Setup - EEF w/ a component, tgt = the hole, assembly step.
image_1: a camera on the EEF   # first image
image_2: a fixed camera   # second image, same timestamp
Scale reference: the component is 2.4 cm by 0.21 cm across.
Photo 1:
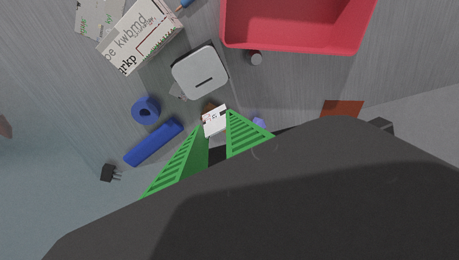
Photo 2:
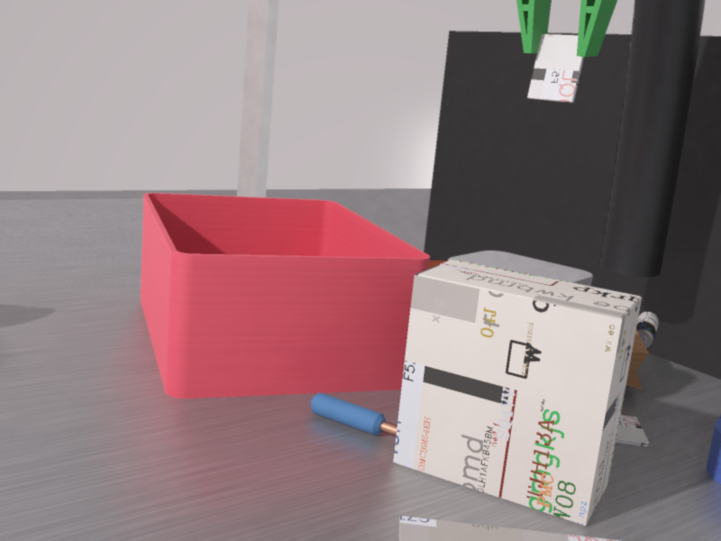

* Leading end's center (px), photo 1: (213, 110)
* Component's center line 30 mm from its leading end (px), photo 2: (563, 39)
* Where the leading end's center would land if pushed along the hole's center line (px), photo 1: (211, 85)
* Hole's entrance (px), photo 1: (203, 82)

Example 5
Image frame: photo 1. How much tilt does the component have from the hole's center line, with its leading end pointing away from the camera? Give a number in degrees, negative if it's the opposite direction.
-9

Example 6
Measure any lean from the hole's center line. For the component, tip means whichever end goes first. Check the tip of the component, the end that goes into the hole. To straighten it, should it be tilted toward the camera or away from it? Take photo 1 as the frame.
Away from it
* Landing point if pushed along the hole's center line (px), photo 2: (526, 260)
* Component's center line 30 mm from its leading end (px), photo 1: (218, 130)
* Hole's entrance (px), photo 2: (531, 264)
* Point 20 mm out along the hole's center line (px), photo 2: (537, 225)
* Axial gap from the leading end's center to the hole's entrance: 81 mm
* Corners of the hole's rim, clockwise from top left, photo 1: (195, 86), (211, 76), (212, 78), (196, 88)
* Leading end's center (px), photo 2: (550, 100)

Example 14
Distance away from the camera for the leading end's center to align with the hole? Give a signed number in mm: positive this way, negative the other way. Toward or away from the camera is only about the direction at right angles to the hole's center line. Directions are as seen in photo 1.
-4
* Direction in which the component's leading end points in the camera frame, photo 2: [-0.21, 0.98, 0.08]

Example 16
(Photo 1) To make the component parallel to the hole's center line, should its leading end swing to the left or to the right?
Right

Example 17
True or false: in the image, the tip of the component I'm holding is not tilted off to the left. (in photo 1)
False
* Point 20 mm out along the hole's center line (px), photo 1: (203, 87)

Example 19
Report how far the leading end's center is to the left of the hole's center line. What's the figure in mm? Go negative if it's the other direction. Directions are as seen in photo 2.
3

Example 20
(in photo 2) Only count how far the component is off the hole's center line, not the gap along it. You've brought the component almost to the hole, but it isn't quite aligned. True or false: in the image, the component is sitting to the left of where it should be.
True
